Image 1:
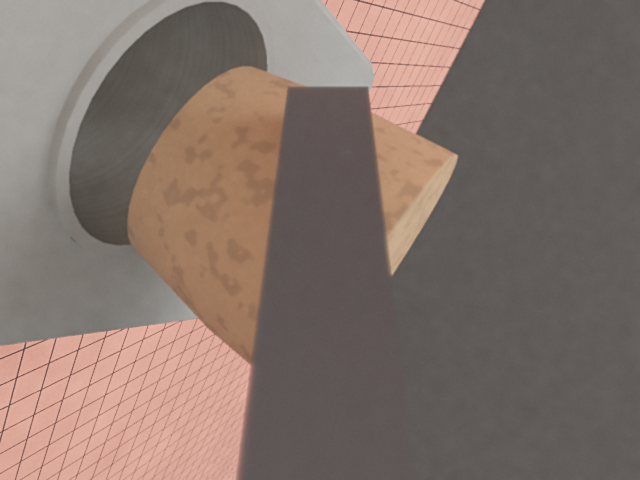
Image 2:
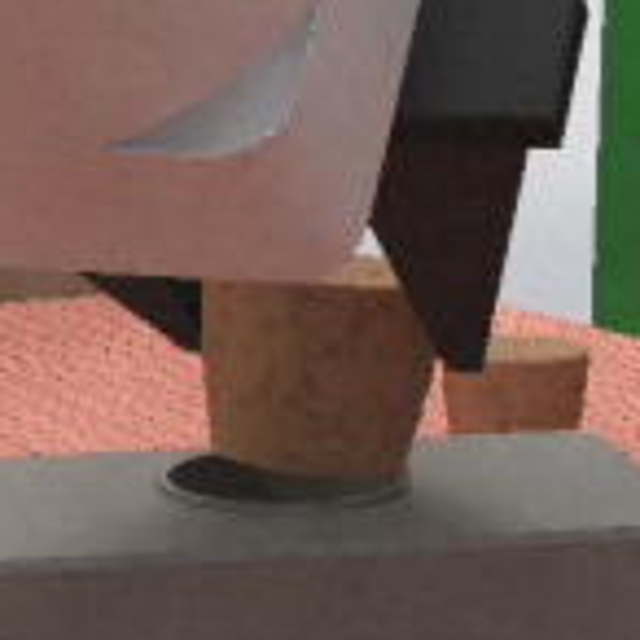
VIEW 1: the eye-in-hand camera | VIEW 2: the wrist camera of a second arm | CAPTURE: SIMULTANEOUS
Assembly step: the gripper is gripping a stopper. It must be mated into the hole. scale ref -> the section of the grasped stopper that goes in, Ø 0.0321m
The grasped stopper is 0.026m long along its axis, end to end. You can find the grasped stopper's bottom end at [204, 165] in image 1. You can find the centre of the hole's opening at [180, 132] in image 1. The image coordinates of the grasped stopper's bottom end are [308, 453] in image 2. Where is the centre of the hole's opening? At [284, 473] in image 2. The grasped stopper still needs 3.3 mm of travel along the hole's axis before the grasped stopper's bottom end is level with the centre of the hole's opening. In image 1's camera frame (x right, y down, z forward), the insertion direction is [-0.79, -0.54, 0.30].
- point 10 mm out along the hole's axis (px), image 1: [242, 174]
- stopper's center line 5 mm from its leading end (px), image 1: [235, 185]
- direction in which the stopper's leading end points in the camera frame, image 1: [-0.82, -0.54, 0.19]
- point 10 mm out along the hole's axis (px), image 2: [283, 403]
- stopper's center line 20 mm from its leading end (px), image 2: [323, 309]
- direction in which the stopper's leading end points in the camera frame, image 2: [-0.10, 0.95, 0.29]
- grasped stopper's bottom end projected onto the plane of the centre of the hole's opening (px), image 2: [308, 476]
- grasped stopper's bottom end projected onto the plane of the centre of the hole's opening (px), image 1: [185, 152]
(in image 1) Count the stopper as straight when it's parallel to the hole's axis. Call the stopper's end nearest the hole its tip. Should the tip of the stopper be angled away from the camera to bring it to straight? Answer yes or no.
yes
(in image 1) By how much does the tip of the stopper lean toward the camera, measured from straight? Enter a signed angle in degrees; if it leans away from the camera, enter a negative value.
6°
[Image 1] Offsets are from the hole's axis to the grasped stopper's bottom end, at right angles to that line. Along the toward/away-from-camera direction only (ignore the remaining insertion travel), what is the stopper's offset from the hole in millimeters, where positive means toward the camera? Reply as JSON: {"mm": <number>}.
{"mm": -3.3}
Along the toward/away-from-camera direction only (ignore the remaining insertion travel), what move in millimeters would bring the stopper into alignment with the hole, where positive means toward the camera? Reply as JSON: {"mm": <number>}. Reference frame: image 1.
{"mm": 3.3}
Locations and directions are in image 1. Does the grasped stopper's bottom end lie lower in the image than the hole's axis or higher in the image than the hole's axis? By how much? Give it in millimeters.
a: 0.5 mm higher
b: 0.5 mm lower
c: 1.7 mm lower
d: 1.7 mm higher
c
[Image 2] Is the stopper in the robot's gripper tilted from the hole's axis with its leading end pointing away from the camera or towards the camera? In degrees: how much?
towards, 1°
